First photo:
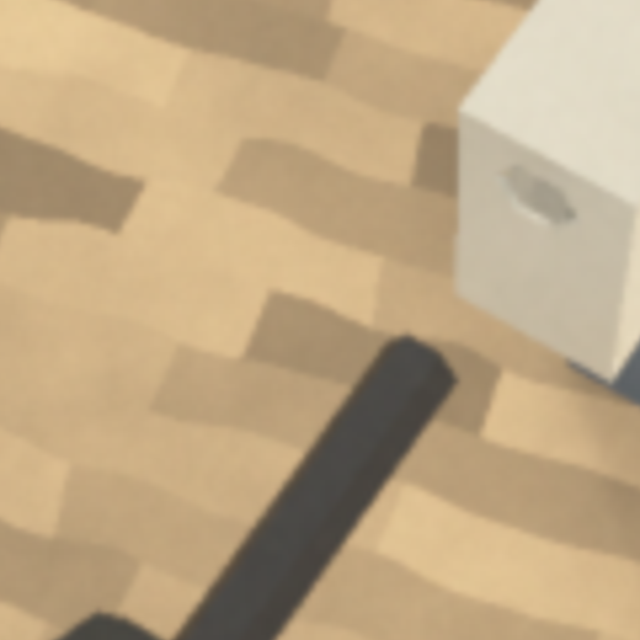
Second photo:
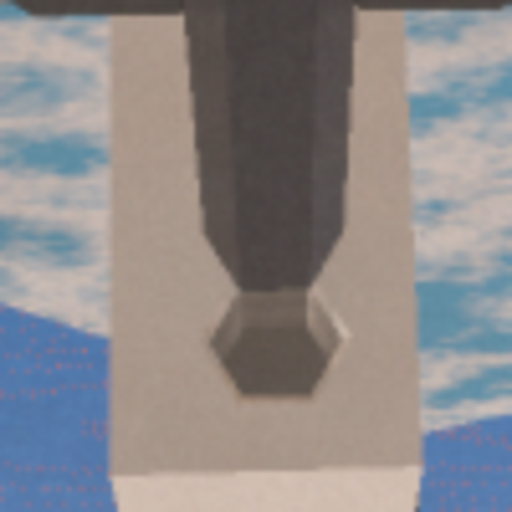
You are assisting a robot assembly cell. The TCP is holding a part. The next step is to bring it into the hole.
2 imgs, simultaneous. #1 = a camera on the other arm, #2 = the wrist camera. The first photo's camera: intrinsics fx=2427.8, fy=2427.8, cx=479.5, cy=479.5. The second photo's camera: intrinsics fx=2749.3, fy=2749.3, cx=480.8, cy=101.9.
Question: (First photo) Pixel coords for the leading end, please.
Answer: [425, 357]

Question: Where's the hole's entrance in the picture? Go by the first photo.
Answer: [537, 199]

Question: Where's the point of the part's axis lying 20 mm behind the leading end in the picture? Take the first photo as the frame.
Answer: [330, 490]

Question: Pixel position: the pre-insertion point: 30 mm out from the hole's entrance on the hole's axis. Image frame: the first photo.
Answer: [402, 390]

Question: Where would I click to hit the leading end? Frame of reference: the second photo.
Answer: [273, 235]

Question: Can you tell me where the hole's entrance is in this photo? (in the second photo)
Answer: [275, 338]

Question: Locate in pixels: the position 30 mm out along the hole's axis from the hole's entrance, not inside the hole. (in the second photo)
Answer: [273, 211]

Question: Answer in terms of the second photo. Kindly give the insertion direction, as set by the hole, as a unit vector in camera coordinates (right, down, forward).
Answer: [-0.06, 0.37, 0.93]

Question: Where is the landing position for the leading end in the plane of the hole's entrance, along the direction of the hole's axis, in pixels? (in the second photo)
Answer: [276, 338]

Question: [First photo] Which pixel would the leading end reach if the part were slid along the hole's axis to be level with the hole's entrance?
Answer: [537, 199]

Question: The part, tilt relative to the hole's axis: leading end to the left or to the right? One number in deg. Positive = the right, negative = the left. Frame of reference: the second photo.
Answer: 0

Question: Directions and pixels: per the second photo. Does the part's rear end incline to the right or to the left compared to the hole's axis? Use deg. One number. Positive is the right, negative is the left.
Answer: 0
